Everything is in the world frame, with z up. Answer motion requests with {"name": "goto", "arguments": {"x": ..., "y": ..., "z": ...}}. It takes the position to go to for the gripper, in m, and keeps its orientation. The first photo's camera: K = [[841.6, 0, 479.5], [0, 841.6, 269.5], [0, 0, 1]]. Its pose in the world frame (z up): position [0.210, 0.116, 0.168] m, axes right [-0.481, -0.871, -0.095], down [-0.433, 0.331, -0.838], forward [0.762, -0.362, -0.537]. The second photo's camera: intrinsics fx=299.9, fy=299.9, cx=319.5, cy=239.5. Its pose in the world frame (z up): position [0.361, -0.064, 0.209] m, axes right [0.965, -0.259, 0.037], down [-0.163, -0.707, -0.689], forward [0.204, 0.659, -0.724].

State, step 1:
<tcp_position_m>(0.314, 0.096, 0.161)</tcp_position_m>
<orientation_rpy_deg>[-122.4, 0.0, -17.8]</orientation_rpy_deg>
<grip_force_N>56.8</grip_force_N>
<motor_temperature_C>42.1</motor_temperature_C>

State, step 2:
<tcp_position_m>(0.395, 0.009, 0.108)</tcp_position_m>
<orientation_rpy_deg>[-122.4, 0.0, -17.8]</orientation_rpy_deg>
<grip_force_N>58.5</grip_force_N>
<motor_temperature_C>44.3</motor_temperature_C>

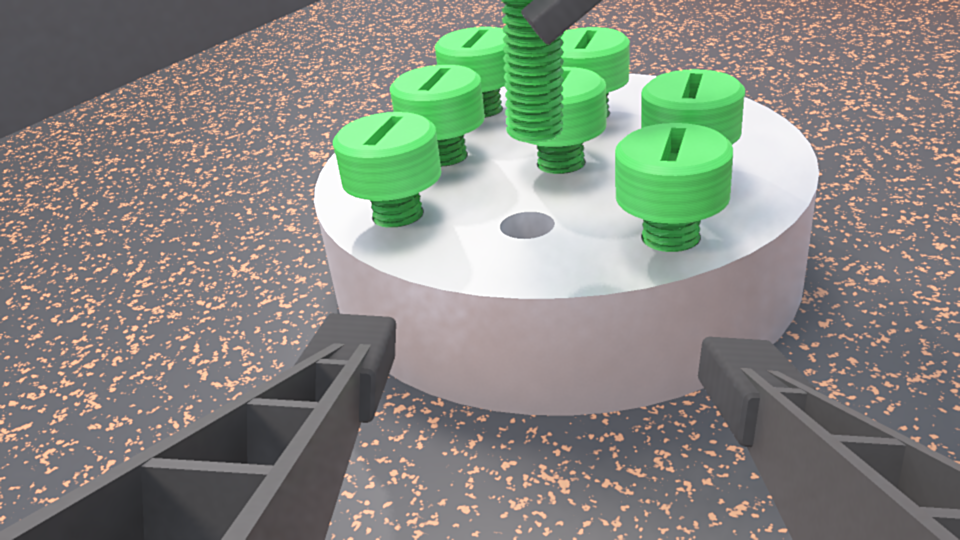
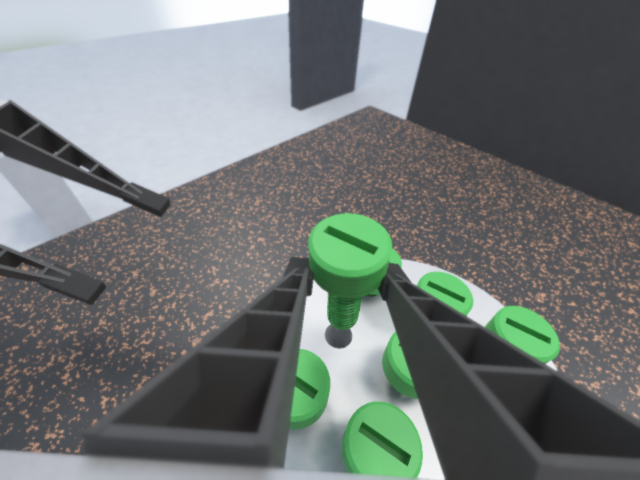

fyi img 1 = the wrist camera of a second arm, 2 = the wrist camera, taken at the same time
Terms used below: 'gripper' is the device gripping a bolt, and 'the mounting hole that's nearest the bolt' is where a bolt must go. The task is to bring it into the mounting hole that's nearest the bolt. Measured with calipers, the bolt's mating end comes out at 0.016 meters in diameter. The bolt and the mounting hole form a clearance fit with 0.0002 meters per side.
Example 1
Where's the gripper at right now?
(0.395, 0.009, 0.108)

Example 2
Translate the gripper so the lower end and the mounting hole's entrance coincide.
{"name": "goto", "arguments": {"x": 0.397, "y": 0.013, "z": 0.079}}
